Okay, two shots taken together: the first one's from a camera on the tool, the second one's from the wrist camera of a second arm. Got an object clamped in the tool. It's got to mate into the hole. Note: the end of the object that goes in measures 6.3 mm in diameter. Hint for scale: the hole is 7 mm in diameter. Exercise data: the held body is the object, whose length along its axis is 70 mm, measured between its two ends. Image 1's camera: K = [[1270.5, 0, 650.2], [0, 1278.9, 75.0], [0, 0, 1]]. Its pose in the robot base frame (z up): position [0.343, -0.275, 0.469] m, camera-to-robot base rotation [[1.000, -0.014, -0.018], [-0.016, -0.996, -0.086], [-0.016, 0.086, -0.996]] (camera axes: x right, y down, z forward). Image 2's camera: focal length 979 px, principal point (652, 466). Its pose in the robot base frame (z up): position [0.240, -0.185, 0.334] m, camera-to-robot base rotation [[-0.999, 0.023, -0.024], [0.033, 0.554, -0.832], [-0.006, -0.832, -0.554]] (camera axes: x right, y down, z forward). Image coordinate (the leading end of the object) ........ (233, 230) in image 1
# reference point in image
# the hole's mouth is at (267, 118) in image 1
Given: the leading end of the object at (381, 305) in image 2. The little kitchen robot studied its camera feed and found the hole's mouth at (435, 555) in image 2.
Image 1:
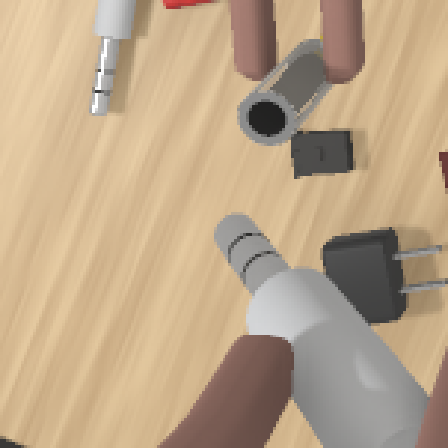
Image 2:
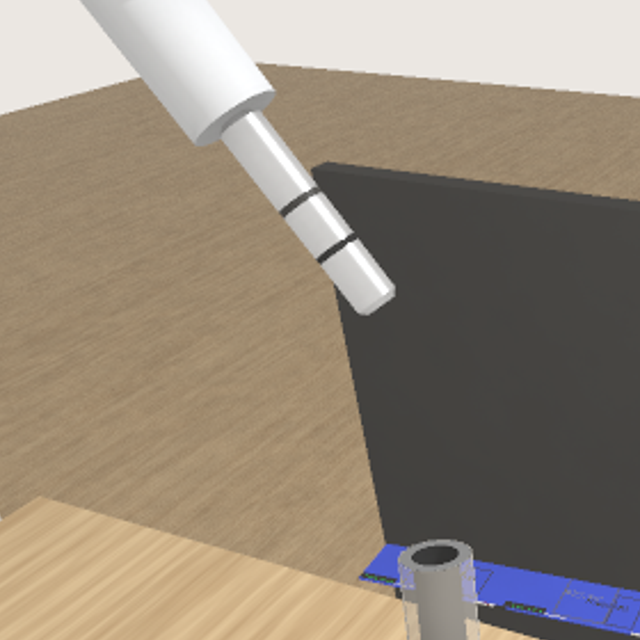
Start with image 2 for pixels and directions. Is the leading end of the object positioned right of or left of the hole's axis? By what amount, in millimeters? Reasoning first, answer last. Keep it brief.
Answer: Tip at (381, 305), hole at (435, 555)
Gap along the axis ≈ 36.6 mm
Pushed straight in, it lands at (407, 540)
Its miss has a component of 25.9 px left
Scale that way ≈ 6.77 px/mm
Offset = 25.9 / 6.77 = 3.8 mm
Answer: left, 3.8 mm
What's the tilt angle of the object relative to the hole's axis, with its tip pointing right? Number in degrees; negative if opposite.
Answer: +32
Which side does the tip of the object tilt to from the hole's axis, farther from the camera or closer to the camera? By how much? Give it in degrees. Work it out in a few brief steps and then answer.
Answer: If it were straight, the object would be seen about 79° from end-on
It's seen about 89° from end-on
Its tail end leans 89 - 79 = 10° farther from the camera, so its tip points closer to the camera
Answer: closer, 10°
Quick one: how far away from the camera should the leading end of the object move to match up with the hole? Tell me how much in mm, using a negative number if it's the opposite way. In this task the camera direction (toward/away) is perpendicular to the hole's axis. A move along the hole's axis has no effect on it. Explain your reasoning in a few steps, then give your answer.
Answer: Image 2: tip at (381, 305), hole at (435, 555)
Image 1: tip at (233, 230), hole at (267, 118)
Let g be the gap along the axis, d the offset away from image 2's camera, and s the offset to the right in image 2
s ≈ -3.8 mm
In image 2 it looks 35.8 mm out along the axis: 0.9 g + 0.43 d + 0.01 s = 35.8
In image 1 it looks 7.5 mm across the axis (right is positive): 0.84 d - 0.54 s = 7.5
Solving: g = 36.7 mm, d = 6.5 mm
Answer: -6.5
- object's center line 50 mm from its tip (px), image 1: (344, 378)
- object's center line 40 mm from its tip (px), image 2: (182, 50)
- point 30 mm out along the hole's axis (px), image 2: (415, 360)
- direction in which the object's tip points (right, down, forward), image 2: [0.56, 0.78, 0.29]
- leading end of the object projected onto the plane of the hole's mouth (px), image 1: (298, 146)
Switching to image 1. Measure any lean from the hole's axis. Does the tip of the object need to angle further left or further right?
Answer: Further right
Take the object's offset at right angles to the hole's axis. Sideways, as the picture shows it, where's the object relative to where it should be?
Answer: Too far right
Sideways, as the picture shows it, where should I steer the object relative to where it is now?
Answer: Further left
